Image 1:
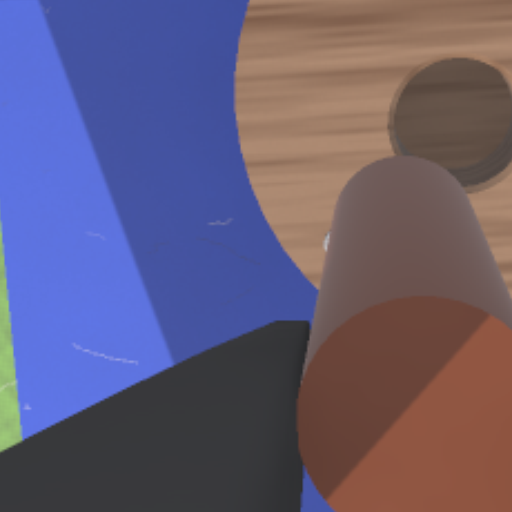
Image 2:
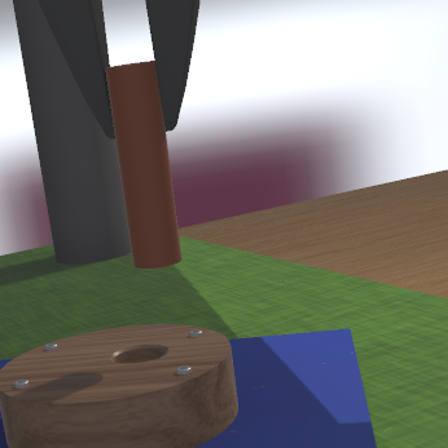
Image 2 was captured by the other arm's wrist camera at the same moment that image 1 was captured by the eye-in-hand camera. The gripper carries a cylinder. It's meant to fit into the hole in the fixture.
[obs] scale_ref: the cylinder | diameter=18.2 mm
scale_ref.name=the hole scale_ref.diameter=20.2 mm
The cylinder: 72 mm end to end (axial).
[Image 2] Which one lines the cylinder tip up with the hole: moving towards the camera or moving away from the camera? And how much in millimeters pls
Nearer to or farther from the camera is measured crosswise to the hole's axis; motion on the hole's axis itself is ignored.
6 mm towards
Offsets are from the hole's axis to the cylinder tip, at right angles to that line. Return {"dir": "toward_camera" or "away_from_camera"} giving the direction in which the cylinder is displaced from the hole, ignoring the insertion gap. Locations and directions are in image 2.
{"dir": "away_from_camera"}
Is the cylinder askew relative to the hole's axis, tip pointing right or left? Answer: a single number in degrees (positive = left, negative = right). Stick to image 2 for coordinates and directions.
0
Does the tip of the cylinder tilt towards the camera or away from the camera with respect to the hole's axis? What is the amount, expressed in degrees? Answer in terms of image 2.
2° away
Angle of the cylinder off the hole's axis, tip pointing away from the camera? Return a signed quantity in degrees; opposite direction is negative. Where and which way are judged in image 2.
2
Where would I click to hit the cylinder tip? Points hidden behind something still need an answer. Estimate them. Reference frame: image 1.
[403, 225]
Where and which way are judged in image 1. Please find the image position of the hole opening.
[459, 123]
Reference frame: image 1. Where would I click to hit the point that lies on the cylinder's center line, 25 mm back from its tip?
[407, 270]
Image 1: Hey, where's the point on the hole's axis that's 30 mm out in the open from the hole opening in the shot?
[478, 157]
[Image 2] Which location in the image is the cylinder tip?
[157, 261]
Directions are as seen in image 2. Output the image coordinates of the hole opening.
[139, 353]
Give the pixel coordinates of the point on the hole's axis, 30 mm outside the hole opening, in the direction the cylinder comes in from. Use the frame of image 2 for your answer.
[127, 276]
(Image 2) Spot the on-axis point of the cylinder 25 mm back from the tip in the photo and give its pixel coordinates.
[148, 195]
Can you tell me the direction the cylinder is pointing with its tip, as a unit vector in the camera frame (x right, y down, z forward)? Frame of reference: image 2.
[0.14, 0.95, 0.27]
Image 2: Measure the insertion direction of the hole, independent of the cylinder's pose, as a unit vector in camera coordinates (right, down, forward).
[0.15, 0.96, 0.23]
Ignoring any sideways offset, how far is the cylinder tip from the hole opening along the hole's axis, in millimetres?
33 mm
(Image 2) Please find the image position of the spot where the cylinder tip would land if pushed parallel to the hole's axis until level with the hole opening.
[169, 344]
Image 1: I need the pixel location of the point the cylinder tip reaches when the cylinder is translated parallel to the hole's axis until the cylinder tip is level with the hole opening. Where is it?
[395, 177]
